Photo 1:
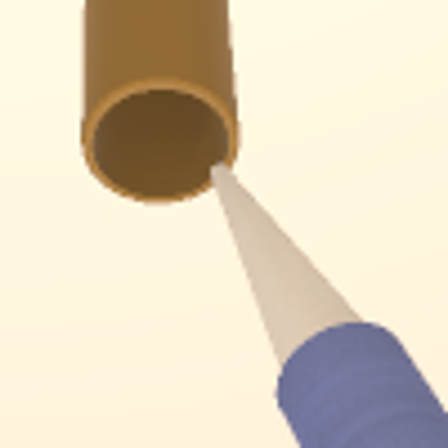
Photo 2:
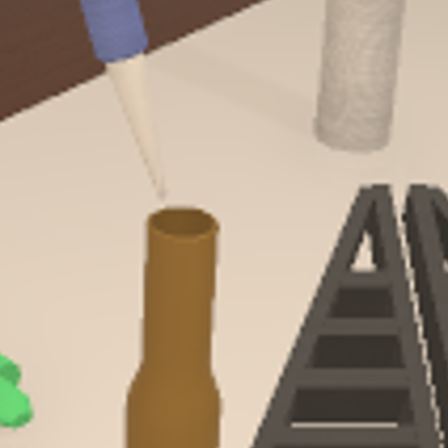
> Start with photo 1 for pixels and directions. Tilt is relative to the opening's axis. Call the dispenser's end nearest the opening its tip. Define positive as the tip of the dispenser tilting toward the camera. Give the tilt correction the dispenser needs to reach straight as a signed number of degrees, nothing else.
8

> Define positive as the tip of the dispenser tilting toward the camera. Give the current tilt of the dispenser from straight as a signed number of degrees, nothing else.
-8

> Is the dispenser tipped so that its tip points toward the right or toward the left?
Its tip points toward the left.

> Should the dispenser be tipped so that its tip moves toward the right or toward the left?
Its tip should move toward the right.

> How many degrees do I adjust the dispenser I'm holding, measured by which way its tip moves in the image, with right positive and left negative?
14°

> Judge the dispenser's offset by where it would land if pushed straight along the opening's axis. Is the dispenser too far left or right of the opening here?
right

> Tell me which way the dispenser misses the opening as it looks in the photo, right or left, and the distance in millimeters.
Right, 6.5 millimeters

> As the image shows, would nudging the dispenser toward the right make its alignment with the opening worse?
Yes
